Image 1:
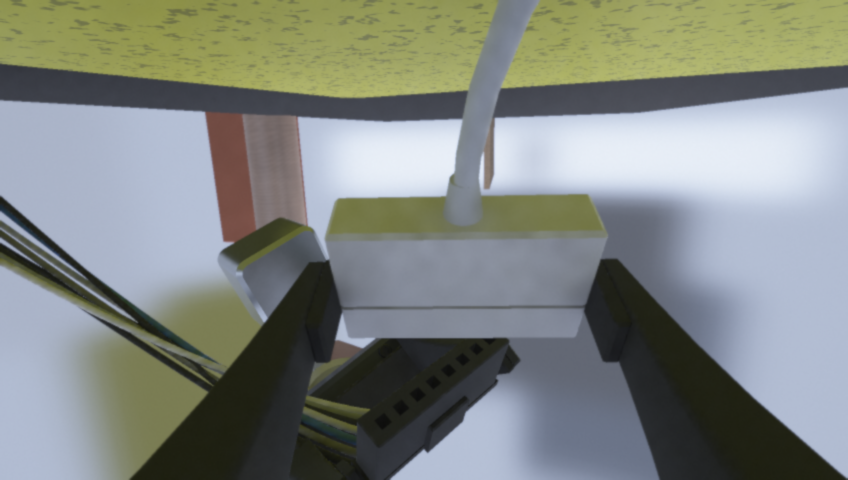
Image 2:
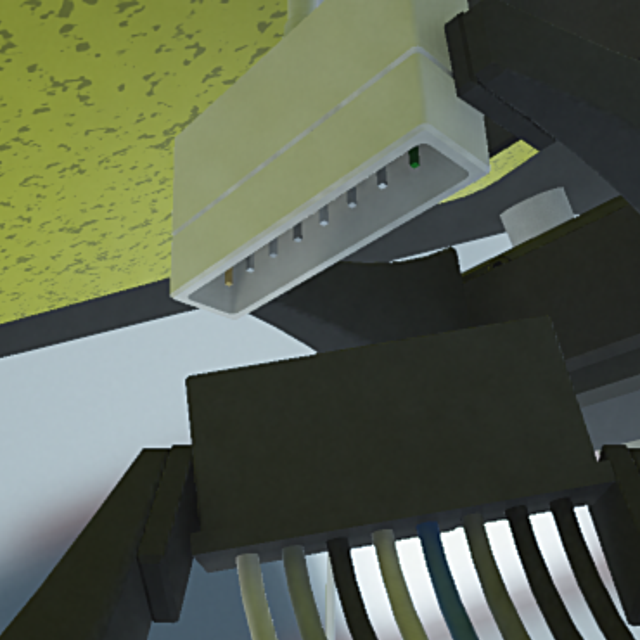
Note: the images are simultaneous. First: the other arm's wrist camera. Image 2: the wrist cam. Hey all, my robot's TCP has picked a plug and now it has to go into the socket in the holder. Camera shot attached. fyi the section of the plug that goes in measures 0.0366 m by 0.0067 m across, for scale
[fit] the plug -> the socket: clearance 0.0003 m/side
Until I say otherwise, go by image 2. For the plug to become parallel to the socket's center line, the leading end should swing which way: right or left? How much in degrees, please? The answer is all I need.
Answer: right, 7°
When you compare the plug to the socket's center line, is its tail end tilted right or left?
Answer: right
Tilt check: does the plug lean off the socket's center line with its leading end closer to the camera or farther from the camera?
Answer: farther
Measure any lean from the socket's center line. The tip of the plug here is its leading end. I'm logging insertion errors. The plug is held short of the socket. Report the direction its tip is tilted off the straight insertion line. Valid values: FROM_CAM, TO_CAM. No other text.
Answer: FROM_CAM
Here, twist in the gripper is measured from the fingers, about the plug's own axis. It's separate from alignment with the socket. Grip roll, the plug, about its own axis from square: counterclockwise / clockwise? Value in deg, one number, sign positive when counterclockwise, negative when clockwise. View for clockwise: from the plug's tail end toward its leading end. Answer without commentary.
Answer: 1
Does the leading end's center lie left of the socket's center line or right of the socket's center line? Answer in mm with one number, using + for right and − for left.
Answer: 5.3
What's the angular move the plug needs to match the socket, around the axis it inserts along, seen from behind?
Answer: 44 degrees counterclockwise
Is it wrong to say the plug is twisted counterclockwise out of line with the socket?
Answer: Yes
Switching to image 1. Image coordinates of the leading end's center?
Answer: (441, 376)
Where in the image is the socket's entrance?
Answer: (459, 316)
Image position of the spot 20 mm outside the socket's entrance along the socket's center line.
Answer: (457, 375)
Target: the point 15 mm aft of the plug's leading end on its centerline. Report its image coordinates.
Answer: (432, 414)
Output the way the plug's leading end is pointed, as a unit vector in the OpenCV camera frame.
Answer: [0.11, -0.76, -0.64]
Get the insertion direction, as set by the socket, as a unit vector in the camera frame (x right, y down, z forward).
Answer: [-0.03, -0.75, -0.66]
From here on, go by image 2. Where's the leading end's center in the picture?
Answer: (368, 359)
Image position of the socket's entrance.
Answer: (311, 243)
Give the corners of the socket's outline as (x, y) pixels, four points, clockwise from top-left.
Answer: (184, 297), (423, 140), (473, 174), (233, 315)
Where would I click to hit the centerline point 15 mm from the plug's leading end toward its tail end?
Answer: (397, 498)
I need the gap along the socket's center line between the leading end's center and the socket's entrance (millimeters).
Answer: 13.8 mm
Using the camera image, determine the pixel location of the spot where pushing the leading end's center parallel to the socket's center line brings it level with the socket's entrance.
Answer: (360, 242)
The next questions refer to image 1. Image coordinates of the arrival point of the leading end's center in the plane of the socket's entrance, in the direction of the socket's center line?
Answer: (440, 333)
